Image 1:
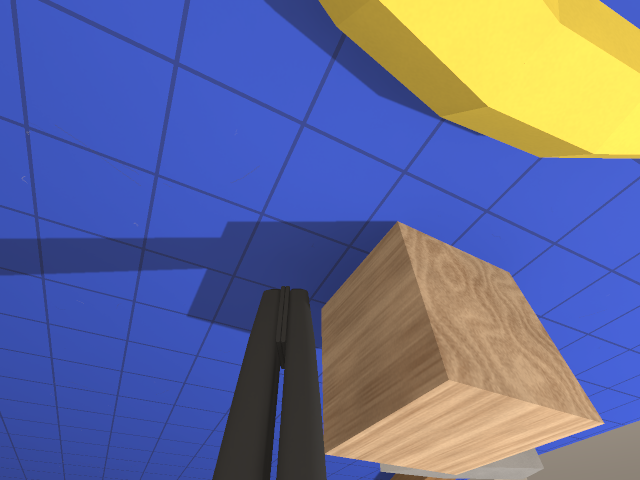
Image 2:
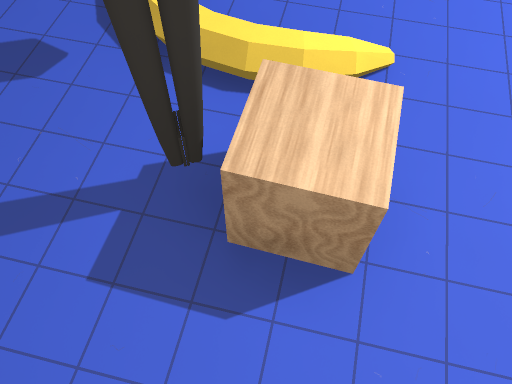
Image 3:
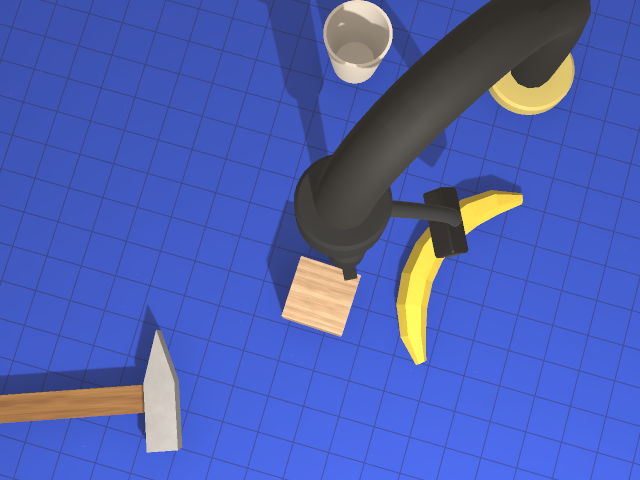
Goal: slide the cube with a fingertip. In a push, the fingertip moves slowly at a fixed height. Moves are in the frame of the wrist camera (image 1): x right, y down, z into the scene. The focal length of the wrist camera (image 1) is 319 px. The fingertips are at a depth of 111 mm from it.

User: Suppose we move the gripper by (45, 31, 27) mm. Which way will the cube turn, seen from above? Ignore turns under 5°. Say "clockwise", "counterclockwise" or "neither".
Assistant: counterclockwise

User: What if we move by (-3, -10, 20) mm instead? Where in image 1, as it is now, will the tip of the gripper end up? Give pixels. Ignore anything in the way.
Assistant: (286, 267)

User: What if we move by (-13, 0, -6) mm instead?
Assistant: (245, 304)

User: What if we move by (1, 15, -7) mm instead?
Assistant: (289, 349)

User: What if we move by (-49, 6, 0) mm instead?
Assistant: (145, 318)
